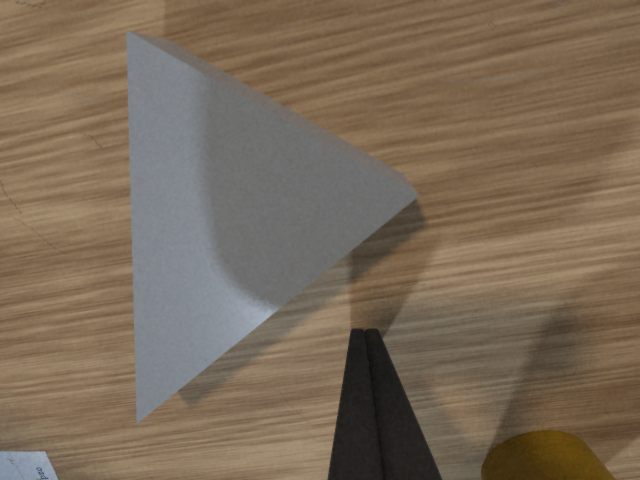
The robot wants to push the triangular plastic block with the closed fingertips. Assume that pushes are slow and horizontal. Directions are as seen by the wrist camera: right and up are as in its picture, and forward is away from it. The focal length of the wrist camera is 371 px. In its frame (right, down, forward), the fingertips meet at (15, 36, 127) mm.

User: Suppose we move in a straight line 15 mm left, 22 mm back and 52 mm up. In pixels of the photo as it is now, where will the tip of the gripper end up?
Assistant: (320, 183)

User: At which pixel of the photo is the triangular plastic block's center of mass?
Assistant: (231, 232)

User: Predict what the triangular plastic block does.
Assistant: It slides, and turns counterclockwise by about 30° (seen from above).
